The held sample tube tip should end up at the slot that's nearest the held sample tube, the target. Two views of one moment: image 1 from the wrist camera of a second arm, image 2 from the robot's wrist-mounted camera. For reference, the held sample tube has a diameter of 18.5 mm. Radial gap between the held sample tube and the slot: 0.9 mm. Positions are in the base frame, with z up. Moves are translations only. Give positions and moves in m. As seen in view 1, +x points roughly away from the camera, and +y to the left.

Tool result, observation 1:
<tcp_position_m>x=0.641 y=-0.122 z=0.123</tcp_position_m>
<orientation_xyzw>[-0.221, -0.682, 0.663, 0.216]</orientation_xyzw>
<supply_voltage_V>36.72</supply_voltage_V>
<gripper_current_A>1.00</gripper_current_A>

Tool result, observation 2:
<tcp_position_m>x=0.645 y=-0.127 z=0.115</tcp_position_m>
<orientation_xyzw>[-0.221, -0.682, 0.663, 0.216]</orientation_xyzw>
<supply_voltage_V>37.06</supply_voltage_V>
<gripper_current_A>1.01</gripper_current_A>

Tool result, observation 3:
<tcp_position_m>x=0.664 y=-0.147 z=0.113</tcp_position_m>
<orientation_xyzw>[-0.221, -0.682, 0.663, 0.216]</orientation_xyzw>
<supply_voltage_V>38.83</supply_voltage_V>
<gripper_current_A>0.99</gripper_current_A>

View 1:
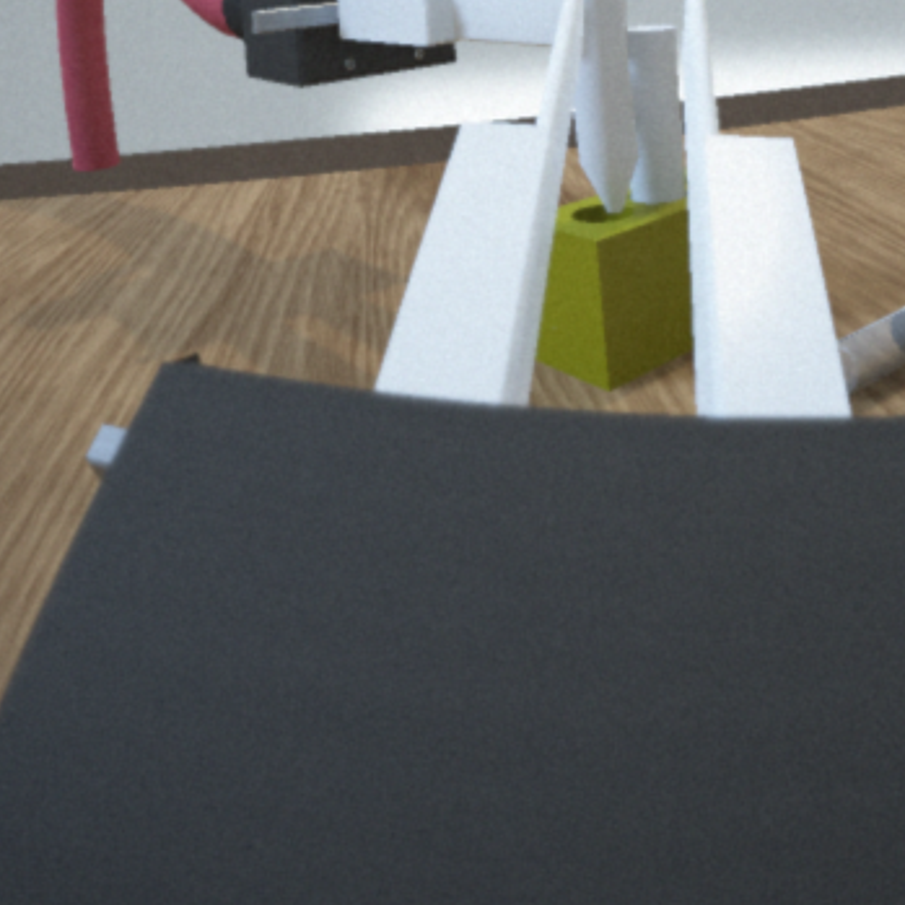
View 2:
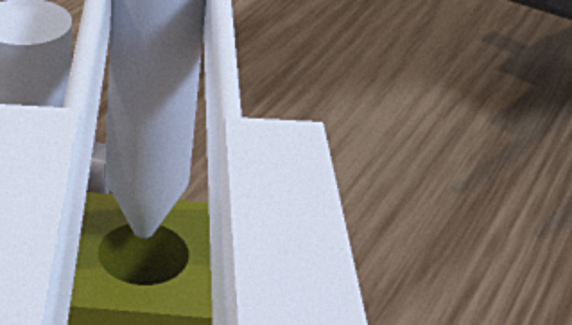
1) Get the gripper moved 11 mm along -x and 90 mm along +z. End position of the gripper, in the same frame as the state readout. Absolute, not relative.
x=0.653 y=-0.147 z=0.203

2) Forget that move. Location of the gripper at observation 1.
x=0.641 y=-0.122 z=0.123
